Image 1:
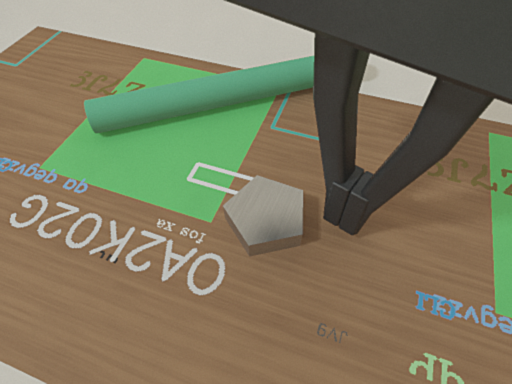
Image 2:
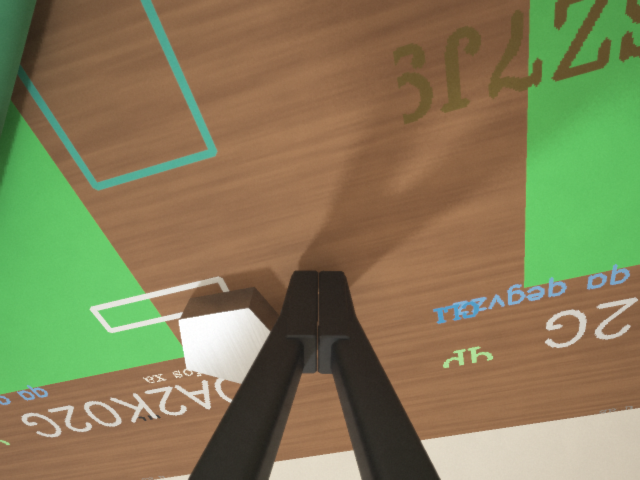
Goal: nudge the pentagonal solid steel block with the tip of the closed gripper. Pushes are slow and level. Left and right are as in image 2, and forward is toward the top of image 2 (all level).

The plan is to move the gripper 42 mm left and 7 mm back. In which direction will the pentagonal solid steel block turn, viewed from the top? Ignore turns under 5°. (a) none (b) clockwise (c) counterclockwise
c
